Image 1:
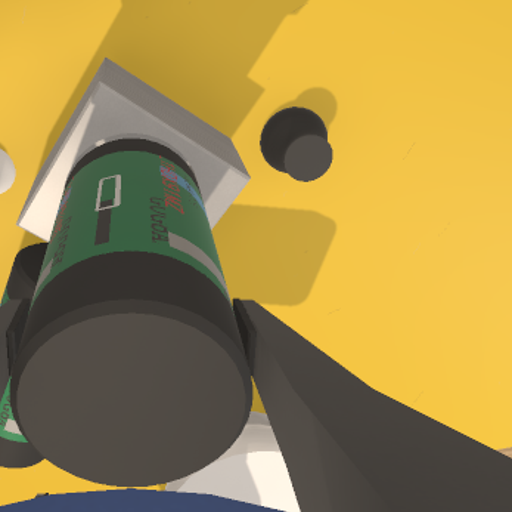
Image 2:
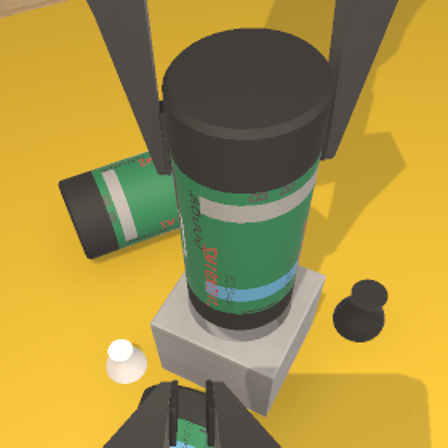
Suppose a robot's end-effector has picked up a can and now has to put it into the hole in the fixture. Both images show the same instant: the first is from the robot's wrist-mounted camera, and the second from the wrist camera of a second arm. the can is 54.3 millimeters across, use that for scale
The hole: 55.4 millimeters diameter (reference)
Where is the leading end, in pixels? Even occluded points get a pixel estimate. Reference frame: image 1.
(131, 204)

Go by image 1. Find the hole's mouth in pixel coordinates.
(131, 200)

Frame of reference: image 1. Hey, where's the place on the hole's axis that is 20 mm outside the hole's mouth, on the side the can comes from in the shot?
(131, 220)

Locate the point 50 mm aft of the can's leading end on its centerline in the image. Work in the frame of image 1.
(131, 265)

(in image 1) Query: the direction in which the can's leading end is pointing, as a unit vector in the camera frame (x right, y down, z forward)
[0.00, -0.48, 0.88]

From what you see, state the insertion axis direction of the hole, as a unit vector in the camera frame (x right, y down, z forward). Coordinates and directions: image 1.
[0.00, -0.48, 0.88]

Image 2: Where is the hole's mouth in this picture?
(239, 296)

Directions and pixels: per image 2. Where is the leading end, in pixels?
(239, 287)

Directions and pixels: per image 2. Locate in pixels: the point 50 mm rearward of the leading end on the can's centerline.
(242, 220)

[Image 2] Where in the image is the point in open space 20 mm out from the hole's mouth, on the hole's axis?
(240, 273)

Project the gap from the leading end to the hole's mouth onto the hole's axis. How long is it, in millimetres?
6.6 mm

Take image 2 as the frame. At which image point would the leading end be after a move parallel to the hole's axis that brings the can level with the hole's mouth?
(239, 294)

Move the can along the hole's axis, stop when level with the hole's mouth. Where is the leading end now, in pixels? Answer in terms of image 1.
(131, 197)

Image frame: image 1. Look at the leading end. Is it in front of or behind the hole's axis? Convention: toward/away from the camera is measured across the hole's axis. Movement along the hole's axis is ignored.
in front

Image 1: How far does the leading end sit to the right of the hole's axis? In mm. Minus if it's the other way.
0.1

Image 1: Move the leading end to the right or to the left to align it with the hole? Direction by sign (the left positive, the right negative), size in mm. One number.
0.1

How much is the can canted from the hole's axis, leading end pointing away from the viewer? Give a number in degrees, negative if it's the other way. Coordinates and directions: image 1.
0
